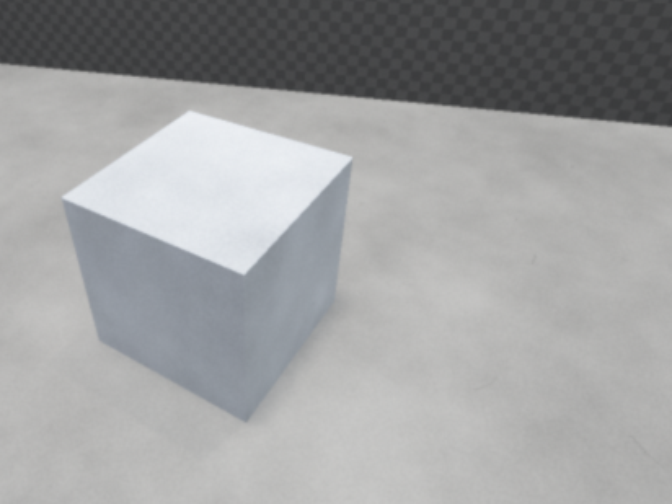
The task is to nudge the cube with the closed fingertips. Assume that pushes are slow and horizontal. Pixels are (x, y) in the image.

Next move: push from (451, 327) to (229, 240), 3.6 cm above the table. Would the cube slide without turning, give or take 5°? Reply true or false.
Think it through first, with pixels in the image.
In the image, it goes mostly left.
The center of mass is at (215, 256). Projected to the push's height, it's at (214, 233).
The push's line passes through the center of mass.
Pushing left, through the center of mass, slides it with almost no turn.
Answer: true
